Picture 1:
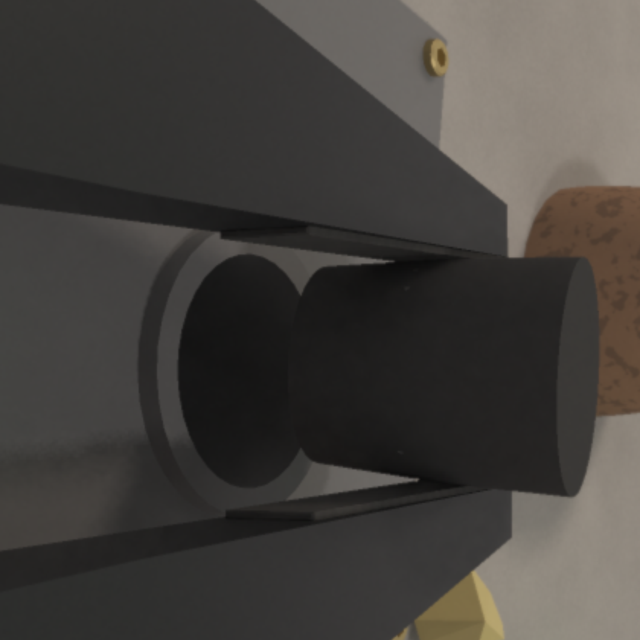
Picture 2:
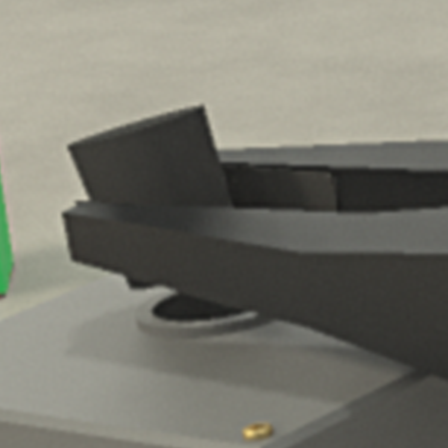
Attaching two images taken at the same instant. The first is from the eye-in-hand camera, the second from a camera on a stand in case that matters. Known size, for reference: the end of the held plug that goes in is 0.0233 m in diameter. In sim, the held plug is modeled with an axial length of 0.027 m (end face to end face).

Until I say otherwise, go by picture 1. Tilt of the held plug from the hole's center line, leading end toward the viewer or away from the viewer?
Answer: toward
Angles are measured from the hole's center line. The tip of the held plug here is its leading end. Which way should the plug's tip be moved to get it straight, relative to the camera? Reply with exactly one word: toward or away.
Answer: away
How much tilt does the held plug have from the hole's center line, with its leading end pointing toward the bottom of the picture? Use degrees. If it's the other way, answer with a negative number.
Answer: -2.7
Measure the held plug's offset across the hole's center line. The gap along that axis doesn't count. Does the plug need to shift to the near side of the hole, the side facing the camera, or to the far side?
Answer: near
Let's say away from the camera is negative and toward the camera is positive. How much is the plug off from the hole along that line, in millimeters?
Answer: -5.2 mm
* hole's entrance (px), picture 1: (253, 371)
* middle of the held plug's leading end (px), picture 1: (325, 364)
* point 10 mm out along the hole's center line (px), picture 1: (340, 371)
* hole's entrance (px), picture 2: (218, 300)
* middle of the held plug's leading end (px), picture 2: (186, 272)
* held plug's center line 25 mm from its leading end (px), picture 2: (139, 135)
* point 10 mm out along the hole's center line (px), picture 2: (207, 246)
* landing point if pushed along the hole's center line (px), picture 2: (192, 300)
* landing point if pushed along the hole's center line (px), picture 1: (282, 364)
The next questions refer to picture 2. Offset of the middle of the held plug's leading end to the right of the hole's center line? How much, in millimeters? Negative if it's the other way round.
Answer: -4.4
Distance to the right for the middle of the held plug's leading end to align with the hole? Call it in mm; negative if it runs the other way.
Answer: 4.4
